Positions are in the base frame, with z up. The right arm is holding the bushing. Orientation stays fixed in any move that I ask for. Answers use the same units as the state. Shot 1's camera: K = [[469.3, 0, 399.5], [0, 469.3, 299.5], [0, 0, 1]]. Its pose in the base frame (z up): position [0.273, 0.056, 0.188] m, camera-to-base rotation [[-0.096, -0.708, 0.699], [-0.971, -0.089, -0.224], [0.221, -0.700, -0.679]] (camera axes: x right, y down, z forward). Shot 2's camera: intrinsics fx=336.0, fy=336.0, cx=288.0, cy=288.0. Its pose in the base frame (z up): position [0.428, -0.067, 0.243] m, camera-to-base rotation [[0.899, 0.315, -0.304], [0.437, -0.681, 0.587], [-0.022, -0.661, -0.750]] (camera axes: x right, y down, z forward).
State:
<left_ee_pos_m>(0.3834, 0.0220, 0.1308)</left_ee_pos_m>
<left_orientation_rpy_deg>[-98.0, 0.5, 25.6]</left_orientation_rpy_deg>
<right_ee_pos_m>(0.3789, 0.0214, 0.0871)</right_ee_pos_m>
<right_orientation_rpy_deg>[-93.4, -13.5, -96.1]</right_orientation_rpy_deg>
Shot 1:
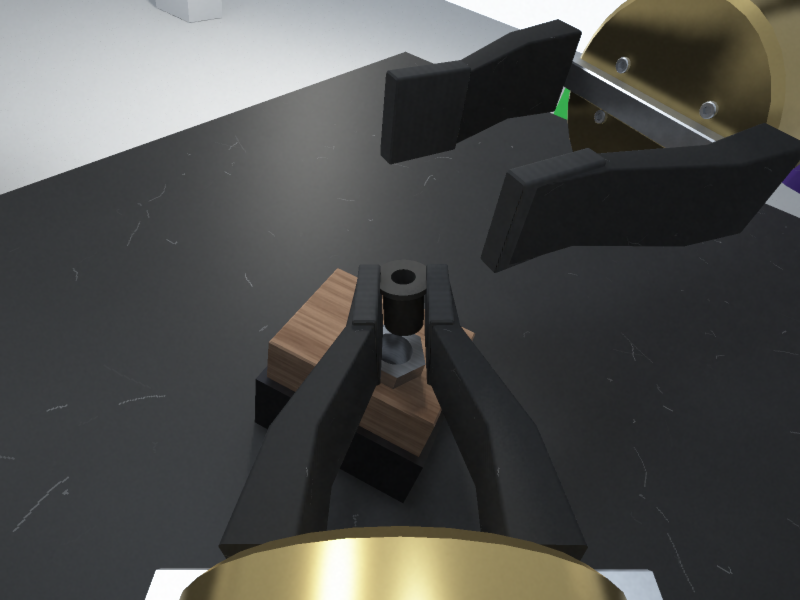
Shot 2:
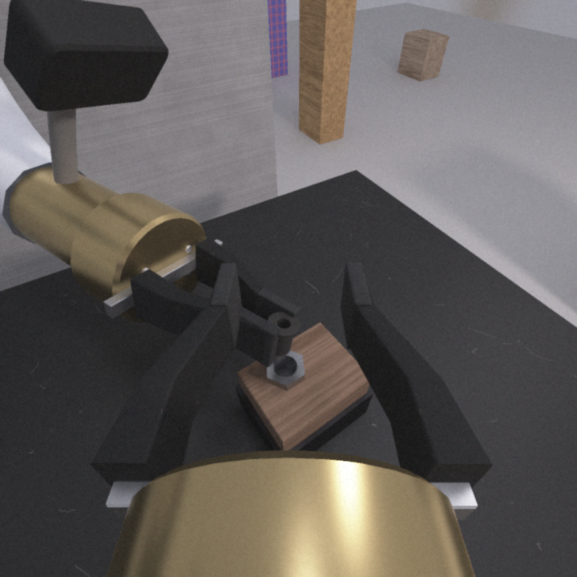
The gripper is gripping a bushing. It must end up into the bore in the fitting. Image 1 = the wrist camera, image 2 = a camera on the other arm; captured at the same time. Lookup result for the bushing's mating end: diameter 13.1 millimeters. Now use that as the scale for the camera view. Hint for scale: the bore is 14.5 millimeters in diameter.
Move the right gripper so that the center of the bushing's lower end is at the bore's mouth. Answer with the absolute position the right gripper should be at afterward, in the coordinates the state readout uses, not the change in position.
(0.3825, 0.0206, 0.0689)
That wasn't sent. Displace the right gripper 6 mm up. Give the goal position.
(0.3789, 0.0214, 0.0931)
